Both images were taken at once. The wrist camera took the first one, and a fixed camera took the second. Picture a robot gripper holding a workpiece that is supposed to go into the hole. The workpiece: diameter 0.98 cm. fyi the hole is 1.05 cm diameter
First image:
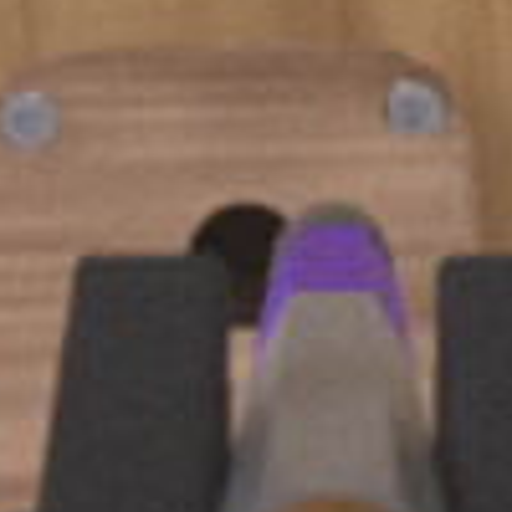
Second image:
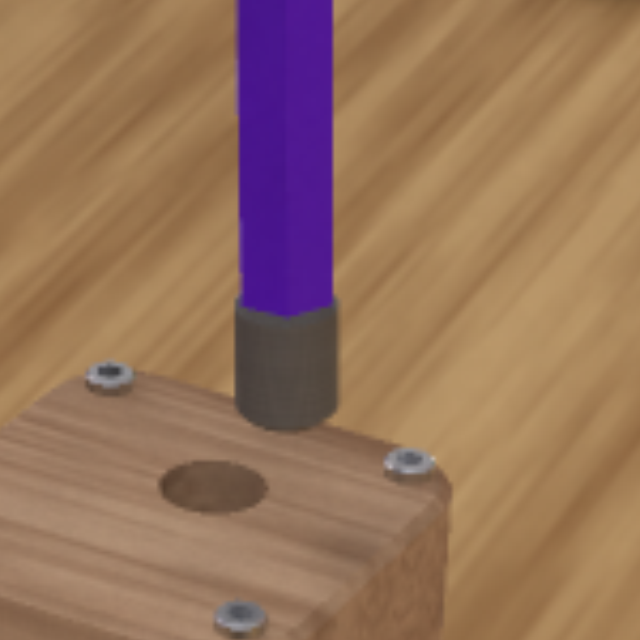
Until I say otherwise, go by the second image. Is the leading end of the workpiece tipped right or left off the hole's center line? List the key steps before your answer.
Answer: Leading end at (287, 413)
30 mm back along its center line: (285, 116)
If it were straight, that would be at (299, 118)
The difference has a component of 14.7 px left
At about 11.05 px/mm, that's 14.7 / 11.05 = 1.3 mm
Its tail end leans asin(1.3 / 30) = 2° that way, so its leading end points right
Answer: right
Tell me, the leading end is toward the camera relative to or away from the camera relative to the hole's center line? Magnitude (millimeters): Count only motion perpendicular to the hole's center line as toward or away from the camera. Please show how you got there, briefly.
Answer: Leading end at (287, 413), hole at (213, 486)
Gap along the axis ≈ 9.6 mm
Pushed straight in, it lands at (283, 502)
Its miss has a component of 12.6 px toward the camera
Scale that way ≈ 5.16 px/mm
Offset = 12.6 / 5.16 = 2.4 mm
Answer: toward, 2.4 mm
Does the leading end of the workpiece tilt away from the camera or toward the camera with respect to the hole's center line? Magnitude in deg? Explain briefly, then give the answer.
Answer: Leading end at (287, 413)
30 mm back along its center line: (285, 116)
If it were straight, that would be at (299, 118)
The difference has a component of 1.9 px away from the camera
At about 4.73 px/mm, that's 1.9 / 4.73 = 0.4 mm
Its tail end leans asin(0.4 / 30) = 1° that way, so its leading end points toward the camera
Answer: toward, 1 degree
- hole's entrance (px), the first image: (245, 265)
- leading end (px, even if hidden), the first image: (332, 263)
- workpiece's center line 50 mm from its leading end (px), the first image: (332, 371)
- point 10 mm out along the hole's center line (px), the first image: (246, 280)
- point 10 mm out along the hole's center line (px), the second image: (216, 394)
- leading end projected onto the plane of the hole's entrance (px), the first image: (327, 250)
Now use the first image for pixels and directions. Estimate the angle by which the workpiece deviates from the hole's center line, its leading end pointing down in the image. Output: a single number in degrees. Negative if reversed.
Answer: -1
